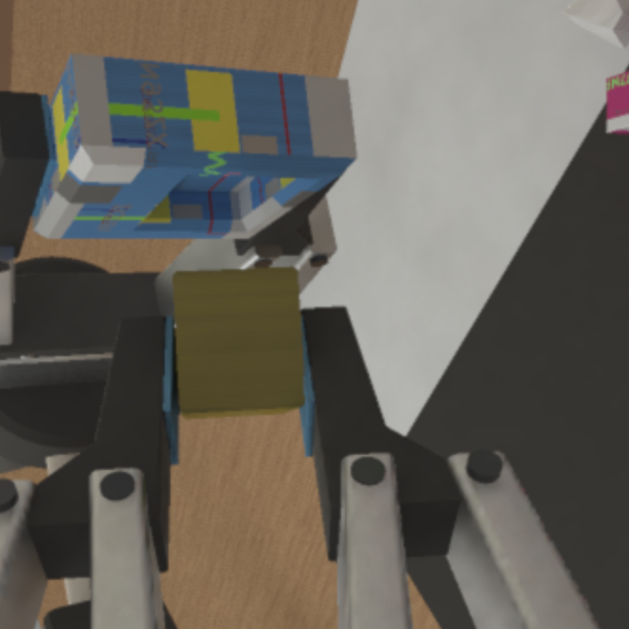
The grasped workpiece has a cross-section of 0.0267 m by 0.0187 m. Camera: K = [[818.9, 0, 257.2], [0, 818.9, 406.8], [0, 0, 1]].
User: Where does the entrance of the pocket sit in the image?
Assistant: (220, 206)
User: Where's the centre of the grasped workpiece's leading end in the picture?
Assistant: (230, 285)
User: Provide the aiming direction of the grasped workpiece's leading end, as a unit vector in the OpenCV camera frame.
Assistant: [-0.06, -1.00, 0.04]
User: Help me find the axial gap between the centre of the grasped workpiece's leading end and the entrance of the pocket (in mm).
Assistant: 18 mm
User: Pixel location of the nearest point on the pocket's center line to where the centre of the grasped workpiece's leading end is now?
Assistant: (231, 303)
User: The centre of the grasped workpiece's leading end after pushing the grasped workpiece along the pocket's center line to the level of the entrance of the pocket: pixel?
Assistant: (218, 176)
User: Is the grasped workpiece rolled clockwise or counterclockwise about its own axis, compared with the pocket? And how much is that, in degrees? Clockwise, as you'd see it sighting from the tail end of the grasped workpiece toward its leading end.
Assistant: Counterclockwise, 19°
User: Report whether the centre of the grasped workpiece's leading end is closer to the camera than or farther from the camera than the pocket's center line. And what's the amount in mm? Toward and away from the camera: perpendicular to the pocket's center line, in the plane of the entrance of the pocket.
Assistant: Closer, 17 mm
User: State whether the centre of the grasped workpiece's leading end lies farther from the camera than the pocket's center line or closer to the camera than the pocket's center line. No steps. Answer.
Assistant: Closer
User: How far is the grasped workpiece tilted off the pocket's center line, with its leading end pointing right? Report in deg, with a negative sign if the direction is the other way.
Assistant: 3
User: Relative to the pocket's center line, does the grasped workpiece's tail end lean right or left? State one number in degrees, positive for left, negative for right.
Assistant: 3
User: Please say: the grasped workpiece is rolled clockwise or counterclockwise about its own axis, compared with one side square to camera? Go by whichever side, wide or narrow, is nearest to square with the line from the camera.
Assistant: Clockwise
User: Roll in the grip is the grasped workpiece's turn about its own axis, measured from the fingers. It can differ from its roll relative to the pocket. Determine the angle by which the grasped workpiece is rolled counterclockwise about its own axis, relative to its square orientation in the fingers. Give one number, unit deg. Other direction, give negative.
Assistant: -3
